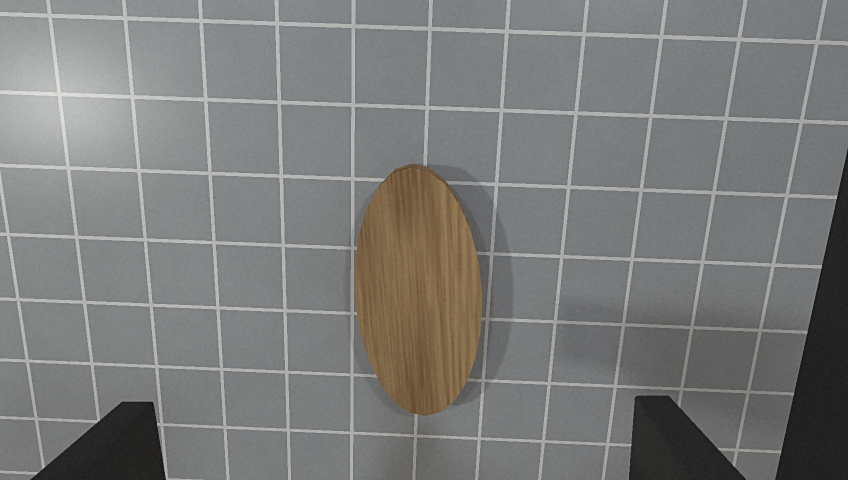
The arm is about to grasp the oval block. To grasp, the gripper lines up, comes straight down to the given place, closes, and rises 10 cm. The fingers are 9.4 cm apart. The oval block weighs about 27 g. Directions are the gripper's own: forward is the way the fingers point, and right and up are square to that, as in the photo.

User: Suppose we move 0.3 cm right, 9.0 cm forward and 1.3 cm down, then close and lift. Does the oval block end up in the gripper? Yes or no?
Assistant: No
